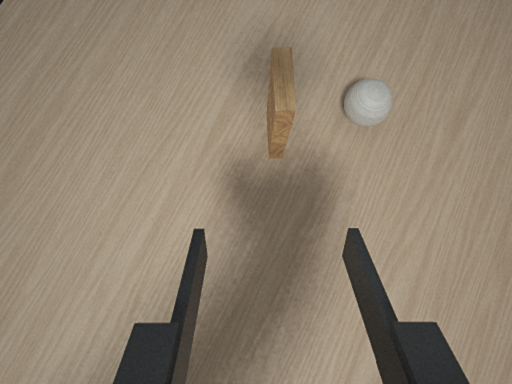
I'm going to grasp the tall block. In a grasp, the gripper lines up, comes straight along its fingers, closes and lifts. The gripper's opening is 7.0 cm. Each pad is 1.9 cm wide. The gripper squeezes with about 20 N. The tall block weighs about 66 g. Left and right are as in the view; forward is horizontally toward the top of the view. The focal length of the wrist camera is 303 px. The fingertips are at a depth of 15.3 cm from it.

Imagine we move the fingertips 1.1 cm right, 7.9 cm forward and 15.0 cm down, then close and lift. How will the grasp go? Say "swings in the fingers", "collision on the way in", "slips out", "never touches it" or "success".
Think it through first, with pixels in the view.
Open fingertips: [241, 169] and [309, 169]
Their height above the table: 3.6 cm
Way in: clear.
Between the pads: nothing. They close 2.3 cm short of it.
Answer: never touches it

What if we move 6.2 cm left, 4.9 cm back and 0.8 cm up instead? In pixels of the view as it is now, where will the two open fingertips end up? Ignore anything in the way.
[60, 352] and [216, 352]

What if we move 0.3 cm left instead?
[199, 242] and [338, 242]
